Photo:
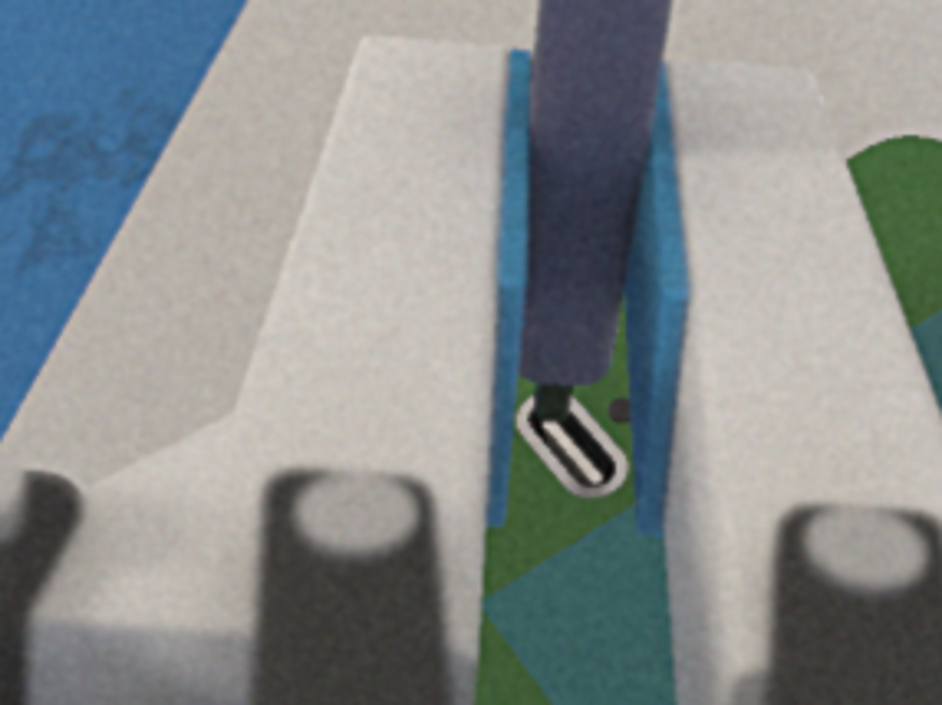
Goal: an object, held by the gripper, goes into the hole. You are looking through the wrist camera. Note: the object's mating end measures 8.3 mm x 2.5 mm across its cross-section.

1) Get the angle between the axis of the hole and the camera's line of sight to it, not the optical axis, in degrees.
40°

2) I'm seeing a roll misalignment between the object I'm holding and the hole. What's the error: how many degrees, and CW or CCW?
35° CW

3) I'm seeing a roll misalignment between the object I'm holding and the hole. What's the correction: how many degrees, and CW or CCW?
35° CCW

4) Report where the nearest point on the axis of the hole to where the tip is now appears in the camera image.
(557,368)

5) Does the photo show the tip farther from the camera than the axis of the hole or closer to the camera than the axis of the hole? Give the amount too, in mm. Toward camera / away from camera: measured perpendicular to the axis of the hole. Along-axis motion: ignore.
closer, 0.1 mm

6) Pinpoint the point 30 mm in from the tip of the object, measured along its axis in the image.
(589,103)

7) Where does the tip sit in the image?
(553,370)

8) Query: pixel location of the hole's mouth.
(571,443)

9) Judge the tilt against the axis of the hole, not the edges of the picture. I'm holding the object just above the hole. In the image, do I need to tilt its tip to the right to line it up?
Yes

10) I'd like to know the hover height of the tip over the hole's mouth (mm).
7.8 mm

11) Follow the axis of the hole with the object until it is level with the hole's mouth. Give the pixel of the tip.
(567,445)

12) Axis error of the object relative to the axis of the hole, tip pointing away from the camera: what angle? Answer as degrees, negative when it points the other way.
+13

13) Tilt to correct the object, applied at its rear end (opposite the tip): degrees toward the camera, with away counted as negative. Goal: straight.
-13°

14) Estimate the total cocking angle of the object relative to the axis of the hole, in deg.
16°
